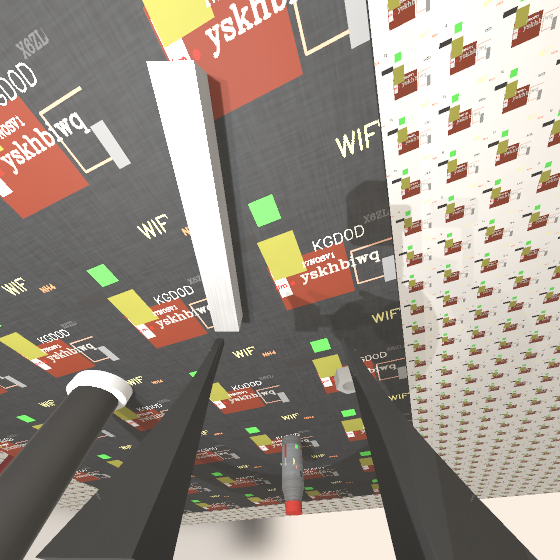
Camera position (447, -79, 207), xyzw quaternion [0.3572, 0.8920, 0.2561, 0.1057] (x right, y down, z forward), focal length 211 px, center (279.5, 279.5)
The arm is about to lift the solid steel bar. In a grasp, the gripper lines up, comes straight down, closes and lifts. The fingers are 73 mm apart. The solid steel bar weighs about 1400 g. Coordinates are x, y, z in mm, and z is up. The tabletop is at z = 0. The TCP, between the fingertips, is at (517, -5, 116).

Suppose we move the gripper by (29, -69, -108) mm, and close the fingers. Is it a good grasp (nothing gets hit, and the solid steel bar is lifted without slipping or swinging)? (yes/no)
yes

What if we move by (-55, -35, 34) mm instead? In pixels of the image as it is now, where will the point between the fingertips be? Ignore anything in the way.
(333, 287)

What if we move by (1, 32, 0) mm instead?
(313, 364)

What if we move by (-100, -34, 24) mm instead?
(454, 180)

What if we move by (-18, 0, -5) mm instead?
(303, 319)
